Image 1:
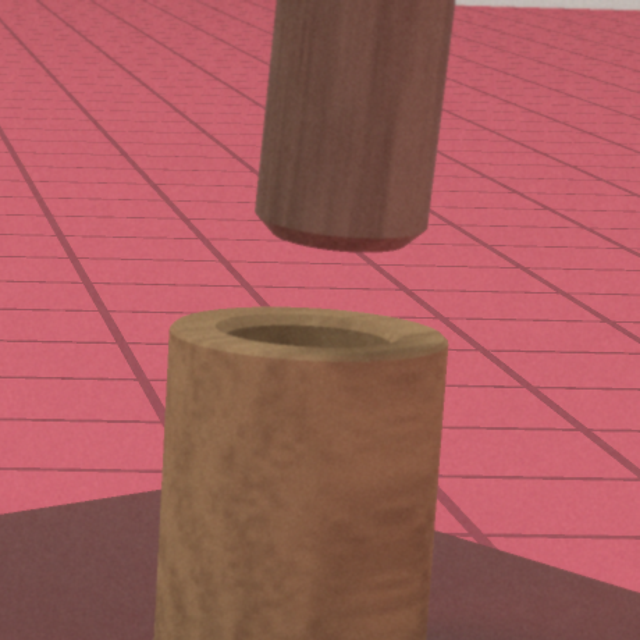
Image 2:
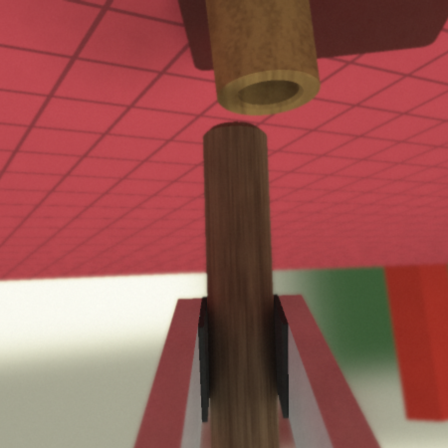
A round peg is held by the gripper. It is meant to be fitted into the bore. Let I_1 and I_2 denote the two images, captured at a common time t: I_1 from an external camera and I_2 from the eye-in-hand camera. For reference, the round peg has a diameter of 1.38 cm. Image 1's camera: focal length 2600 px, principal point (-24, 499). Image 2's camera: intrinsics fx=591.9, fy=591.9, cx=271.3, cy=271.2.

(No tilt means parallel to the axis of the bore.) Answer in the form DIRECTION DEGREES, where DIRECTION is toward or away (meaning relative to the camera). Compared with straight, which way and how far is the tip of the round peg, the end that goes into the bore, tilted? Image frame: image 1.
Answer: away 3.9
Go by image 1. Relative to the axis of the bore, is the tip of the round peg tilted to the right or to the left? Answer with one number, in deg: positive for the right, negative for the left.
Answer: -2.7
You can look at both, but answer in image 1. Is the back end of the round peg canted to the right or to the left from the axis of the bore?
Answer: right
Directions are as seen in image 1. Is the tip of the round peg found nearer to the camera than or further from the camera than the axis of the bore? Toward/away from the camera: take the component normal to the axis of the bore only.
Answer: nearer
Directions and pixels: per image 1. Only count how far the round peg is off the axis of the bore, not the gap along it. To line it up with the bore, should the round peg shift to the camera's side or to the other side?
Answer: the other side
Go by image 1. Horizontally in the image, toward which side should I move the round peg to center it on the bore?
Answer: The left.
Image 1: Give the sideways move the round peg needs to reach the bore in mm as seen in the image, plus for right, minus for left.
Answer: -2.0 mm
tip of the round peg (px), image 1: (338, 237)
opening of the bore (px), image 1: (308, 330)
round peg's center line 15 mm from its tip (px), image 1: (359, 50)
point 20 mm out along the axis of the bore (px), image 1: (323, 93)
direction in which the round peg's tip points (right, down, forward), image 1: [-0.07, 0.95, 0.31]
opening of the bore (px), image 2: (269, 95)
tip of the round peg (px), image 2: (234, 131)
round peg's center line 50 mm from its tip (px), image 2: (242, 365)
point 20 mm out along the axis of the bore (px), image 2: (279, 180)
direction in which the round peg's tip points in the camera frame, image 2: [-0.04, -0.99, 0.13]
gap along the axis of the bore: 9.5 mm
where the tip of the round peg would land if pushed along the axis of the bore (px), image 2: (229, 89)
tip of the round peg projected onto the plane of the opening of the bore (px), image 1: (331, 353)
